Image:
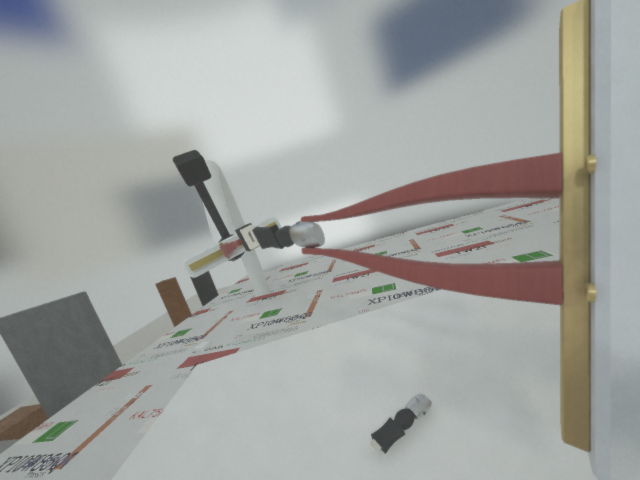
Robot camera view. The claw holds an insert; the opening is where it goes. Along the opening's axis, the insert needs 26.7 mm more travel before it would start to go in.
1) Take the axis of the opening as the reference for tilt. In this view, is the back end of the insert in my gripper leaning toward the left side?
No
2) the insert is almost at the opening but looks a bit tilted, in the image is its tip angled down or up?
its tip is angled down.
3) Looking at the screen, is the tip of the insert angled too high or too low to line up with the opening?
Too low
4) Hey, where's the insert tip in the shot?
(256, 238)
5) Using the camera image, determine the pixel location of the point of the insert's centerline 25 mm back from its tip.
(275, 237)
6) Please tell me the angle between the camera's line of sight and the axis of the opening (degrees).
11
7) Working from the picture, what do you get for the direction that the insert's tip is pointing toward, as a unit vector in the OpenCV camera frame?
[-0.72, 0.03, 0.69]
